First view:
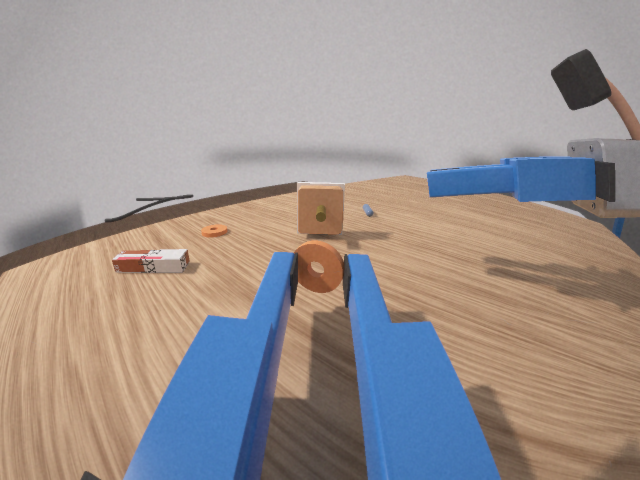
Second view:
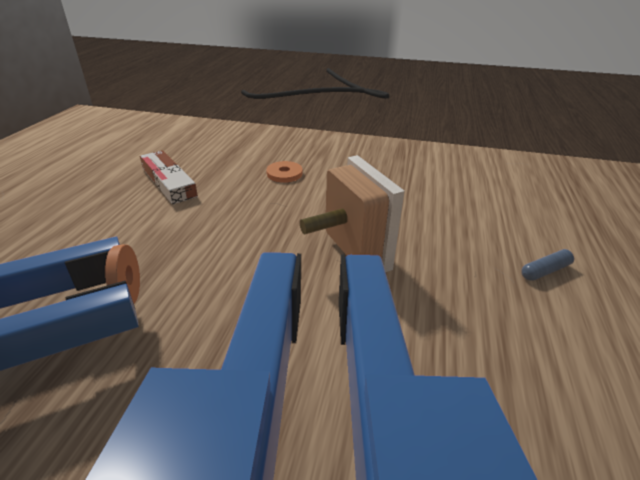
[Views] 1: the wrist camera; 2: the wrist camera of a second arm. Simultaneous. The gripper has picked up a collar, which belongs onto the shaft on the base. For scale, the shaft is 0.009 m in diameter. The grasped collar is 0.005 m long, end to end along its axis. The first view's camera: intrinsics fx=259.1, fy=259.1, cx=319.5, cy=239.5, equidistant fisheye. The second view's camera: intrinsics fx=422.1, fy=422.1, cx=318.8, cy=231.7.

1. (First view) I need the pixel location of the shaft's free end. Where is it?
[320, 217]
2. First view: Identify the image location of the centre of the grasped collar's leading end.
[318, 265]
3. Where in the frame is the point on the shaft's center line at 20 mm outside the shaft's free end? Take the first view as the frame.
[320, 224]
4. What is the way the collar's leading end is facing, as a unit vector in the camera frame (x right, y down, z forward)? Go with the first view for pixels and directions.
[0.35, -0.37, 0.86]
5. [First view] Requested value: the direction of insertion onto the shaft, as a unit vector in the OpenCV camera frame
[0.02, -0.37, 0.93]
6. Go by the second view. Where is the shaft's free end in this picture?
[302, 227]
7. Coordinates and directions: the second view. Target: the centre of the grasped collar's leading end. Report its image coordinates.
[129, 275]
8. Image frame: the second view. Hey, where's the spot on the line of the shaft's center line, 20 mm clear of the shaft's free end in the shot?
[269, 236]
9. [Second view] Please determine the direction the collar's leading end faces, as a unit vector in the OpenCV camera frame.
[0.99, -0.10, 0.09]
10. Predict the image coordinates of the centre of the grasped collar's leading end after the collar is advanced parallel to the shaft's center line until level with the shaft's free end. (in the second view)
[302, 228]
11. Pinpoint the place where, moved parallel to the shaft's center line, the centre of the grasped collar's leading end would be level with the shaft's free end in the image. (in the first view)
[320, 217]
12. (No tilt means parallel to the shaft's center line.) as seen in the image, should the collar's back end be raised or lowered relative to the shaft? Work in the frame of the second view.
it should be lowered.
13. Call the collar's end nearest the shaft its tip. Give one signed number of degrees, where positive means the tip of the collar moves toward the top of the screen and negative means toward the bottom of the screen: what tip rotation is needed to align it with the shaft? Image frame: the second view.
10
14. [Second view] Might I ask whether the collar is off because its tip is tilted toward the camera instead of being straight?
Yes
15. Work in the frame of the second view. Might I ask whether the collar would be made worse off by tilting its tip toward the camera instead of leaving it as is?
Yes
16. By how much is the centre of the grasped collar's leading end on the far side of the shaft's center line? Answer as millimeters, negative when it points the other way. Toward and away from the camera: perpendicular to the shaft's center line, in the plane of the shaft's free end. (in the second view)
0
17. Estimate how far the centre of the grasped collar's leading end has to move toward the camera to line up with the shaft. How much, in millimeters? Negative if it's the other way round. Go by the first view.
1
